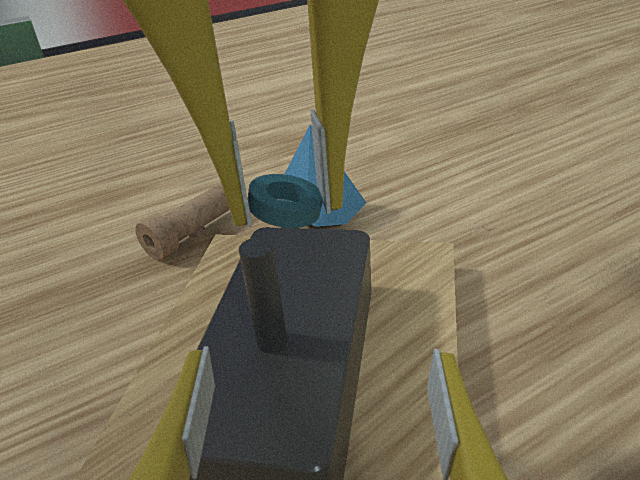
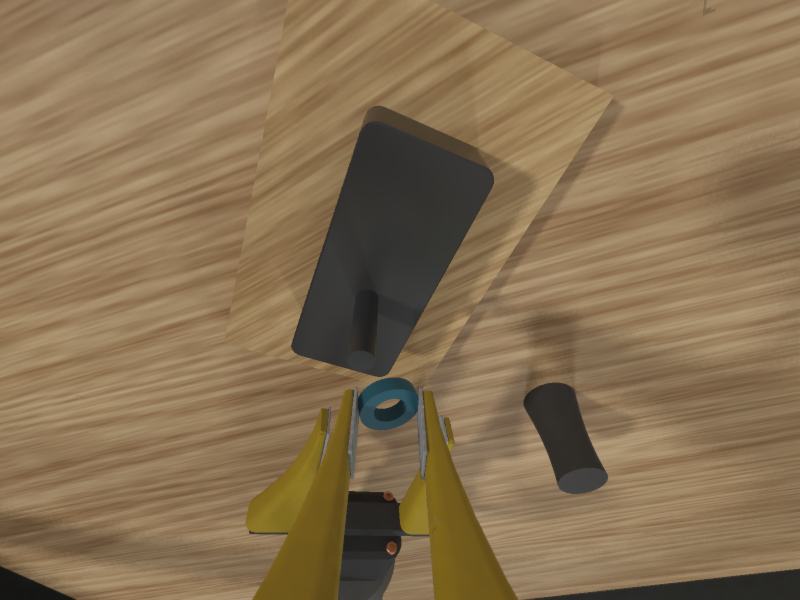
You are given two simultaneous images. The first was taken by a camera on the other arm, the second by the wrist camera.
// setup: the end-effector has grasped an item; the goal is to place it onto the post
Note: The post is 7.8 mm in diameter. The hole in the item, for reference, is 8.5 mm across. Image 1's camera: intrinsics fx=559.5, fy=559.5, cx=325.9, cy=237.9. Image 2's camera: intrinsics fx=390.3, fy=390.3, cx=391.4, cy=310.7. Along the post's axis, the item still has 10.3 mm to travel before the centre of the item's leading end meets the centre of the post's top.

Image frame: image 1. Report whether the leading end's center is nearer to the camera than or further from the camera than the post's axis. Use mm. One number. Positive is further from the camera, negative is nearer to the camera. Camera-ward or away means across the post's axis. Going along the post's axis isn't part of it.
-3
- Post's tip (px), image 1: (255, 247)
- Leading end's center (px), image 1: (283, 208)
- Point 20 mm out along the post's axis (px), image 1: (242, 166)
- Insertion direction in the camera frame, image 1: [0.07, 0.82, 0.56]
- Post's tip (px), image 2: (361, 361)
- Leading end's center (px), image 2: (386, 397)
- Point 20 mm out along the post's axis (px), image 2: (355, 421)
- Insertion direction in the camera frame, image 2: [0.00, -0.60, 0.80]
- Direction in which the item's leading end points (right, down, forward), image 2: [-0.25, -0.60, 0.76]
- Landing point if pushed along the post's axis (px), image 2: (386, 368)
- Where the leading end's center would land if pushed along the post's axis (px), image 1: (288, 249)
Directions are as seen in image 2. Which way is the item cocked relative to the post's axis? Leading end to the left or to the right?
Left
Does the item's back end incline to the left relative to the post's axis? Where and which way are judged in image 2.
No
